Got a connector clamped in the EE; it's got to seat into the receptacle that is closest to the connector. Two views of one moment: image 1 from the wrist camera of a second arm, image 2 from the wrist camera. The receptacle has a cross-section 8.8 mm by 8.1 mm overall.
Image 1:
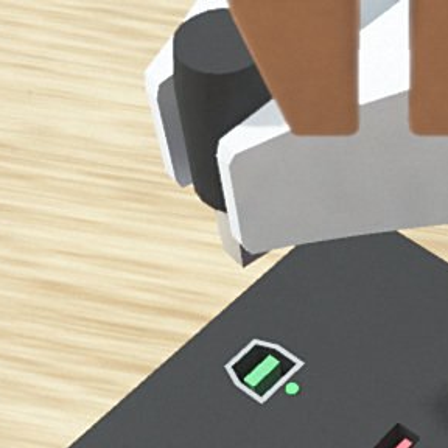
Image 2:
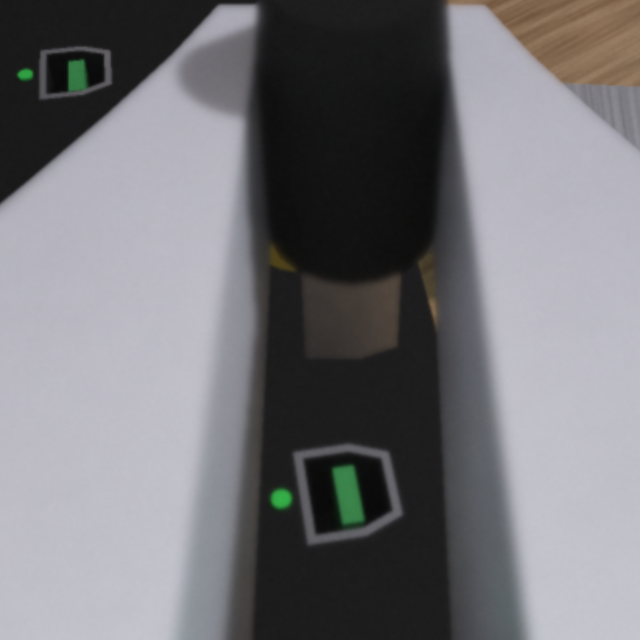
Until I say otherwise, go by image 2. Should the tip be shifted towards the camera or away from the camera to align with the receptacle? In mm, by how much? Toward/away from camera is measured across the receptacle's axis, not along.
Away, 1 mm

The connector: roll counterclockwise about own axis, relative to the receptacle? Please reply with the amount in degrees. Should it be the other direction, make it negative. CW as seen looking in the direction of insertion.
-10

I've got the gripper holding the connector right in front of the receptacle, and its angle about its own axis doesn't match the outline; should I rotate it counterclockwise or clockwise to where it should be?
Rotate it 10° counterclockwise.

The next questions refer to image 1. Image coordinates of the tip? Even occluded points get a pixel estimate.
(250, 240)

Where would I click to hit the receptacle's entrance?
(261, 367)

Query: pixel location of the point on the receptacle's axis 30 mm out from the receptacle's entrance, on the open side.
(243, 246)

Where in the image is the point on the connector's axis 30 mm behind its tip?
(226, 73)

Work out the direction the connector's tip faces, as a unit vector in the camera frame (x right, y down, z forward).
[-0.01, 0.50, 0.86]

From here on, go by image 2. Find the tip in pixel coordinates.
(351, 320)

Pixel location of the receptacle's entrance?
(348, 490)

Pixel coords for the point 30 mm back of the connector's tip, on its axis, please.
(352, 33)

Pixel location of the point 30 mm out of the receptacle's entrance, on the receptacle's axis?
(348, 307)

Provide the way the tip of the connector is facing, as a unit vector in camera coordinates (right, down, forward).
[0.00, 0.70, 0.72]

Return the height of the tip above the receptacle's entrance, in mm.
30 mm

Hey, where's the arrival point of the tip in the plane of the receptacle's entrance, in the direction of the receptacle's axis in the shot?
(350, 502)

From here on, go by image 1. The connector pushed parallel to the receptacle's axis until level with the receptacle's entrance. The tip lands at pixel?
(267, 362)

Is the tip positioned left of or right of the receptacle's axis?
Right

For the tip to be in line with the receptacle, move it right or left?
Left
